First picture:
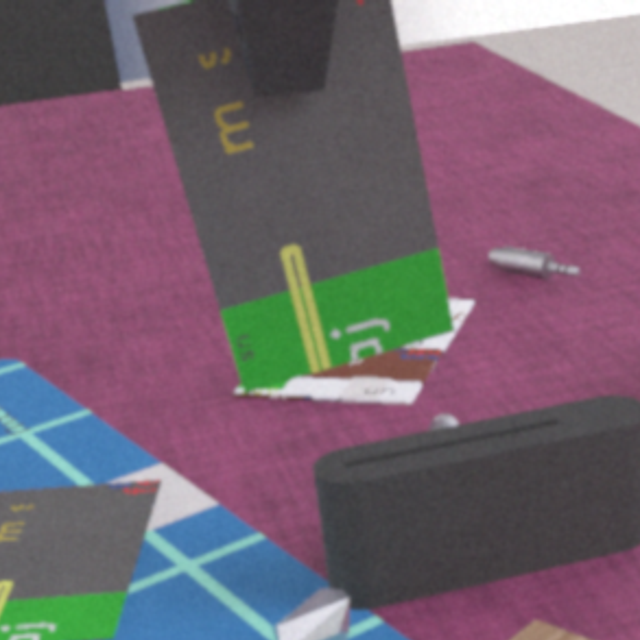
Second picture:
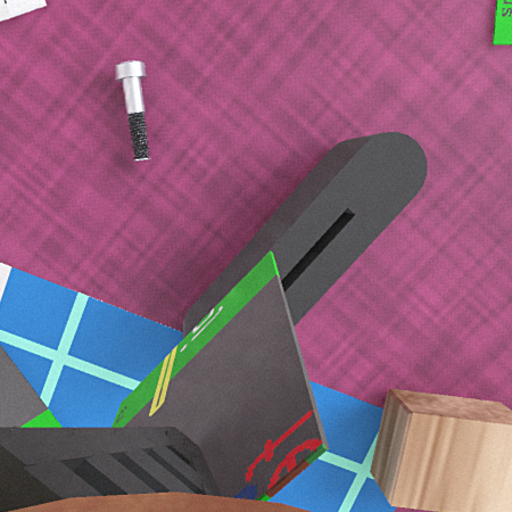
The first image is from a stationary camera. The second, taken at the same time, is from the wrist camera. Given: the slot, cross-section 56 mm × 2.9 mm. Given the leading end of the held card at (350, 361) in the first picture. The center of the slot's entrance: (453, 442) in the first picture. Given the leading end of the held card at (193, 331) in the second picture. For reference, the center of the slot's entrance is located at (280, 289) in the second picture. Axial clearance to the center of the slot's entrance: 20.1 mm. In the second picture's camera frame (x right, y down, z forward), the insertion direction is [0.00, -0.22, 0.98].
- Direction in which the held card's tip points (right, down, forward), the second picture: [0.08, -0.30, 0.95]
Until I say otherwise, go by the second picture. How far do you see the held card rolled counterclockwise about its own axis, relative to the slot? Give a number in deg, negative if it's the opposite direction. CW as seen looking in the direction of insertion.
-1
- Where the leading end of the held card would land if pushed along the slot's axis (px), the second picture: (191, 312)
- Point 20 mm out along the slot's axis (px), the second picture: (293, 305)
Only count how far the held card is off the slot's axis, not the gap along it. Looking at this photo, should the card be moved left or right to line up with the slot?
It should be moved right.
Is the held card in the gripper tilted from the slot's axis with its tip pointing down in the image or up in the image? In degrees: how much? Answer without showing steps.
5 degrees up
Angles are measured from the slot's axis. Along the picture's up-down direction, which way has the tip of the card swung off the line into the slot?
Upward
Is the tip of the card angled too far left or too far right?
Too far right
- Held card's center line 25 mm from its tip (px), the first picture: (326, 264)
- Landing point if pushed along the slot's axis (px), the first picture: (359, 436)
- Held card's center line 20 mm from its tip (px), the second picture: (187, 363)
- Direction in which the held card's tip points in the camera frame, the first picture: [0.18, 0.79, 0.59]
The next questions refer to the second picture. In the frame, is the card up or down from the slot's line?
It's down from the line in the frame.
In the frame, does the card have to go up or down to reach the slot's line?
It has to go up in the frame.
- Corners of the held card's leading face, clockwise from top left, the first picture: (249, 390), (448, 331), (449, 333), (250, 392)
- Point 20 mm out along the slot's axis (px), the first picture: (448, 367)
